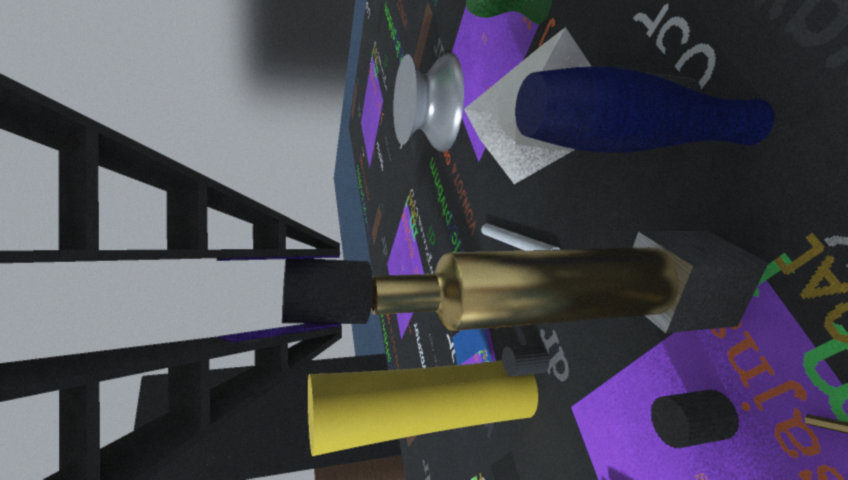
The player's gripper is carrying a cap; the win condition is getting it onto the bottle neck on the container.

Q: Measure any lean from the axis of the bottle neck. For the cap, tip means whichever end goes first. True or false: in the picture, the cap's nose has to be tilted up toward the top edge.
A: True
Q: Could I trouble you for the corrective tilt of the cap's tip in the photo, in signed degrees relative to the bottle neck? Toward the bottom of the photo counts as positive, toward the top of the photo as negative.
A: -4°
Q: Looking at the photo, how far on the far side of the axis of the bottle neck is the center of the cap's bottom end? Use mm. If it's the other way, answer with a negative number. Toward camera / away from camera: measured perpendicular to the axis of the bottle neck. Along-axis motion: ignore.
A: +0.8
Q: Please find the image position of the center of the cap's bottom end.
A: (366,292)
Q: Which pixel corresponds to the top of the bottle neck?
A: (372,295)
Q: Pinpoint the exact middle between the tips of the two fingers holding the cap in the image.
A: (331,289)
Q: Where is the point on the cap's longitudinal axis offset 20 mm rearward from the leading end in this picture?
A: (297,290)
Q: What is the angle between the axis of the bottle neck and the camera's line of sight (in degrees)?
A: 79°
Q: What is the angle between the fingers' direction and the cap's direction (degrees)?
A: 30°
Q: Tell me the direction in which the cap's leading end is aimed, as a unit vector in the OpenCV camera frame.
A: [0.95, 0.06, 0.30]
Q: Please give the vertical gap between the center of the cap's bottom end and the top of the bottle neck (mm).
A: 1.7 mm
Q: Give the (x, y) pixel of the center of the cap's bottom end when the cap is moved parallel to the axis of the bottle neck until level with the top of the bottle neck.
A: (372,291)
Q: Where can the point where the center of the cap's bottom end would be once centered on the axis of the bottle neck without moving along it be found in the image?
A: (366,295)
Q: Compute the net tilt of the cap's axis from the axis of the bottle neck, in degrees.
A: 4°
